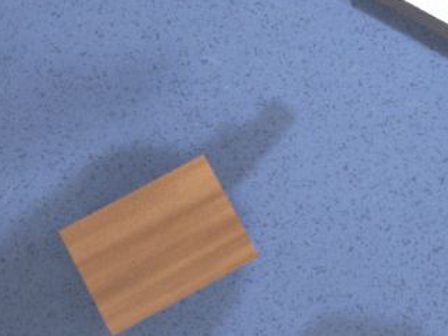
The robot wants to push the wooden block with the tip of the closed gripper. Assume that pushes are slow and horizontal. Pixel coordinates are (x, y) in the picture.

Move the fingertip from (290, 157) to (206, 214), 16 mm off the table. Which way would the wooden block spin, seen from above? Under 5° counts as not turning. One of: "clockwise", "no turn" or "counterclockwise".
no turn
